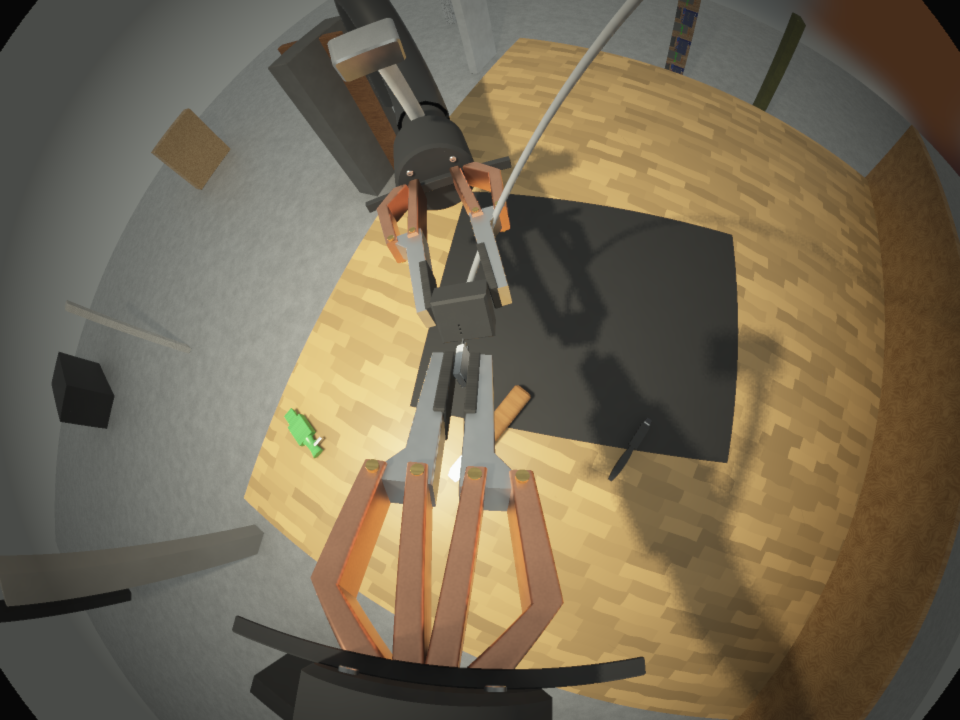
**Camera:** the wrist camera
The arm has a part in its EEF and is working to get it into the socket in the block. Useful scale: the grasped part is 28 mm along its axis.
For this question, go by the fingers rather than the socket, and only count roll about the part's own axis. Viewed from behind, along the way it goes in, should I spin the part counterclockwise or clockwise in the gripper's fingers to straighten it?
clockwise
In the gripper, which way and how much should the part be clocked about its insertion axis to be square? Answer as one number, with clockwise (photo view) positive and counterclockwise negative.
26°
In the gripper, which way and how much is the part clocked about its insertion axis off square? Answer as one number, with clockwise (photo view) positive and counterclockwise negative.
-26°
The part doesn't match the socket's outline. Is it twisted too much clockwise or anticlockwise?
anticlockwise
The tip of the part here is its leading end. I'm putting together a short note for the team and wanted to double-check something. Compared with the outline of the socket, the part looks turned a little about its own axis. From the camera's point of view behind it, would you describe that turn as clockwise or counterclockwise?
Counterclockwise
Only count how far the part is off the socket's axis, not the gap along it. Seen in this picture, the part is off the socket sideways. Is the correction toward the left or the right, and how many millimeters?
Toward the left, 3.7 mm
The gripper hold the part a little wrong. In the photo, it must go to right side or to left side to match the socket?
Left side
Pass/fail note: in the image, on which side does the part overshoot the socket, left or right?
Right
